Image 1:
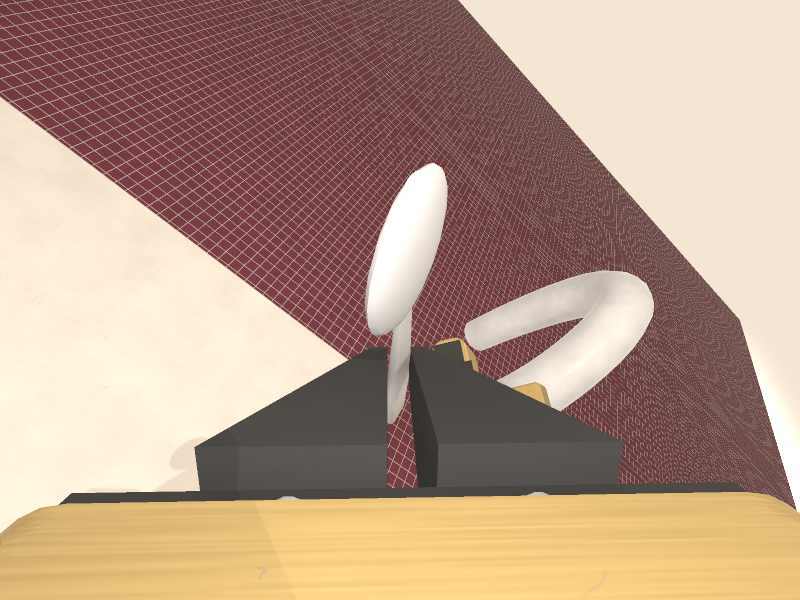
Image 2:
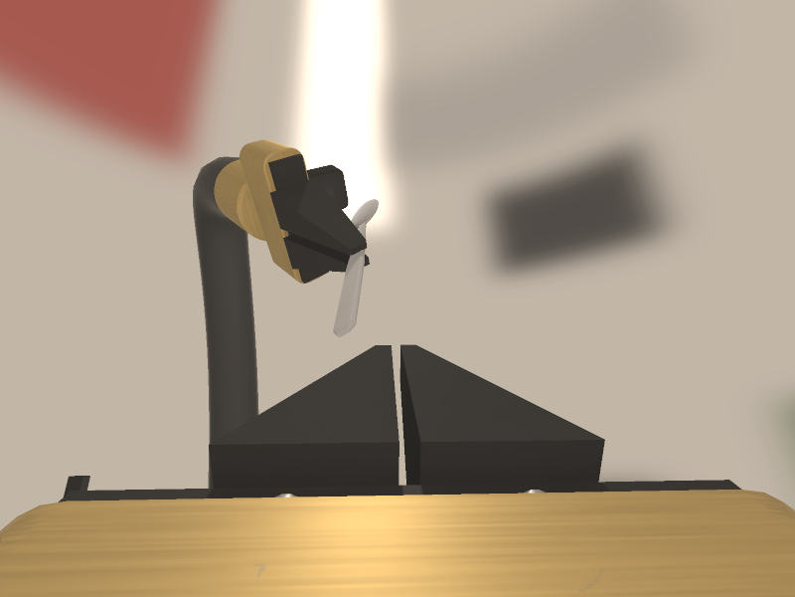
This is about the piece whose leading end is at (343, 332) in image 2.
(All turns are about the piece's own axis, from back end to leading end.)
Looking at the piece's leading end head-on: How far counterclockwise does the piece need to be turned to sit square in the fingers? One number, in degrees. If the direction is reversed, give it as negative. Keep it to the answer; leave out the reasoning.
-31

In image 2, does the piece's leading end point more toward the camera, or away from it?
Toward

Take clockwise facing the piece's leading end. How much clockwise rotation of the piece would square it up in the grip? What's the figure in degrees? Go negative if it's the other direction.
31

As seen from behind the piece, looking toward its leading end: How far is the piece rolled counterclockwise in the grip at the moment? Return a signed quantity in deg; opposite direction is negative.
-31
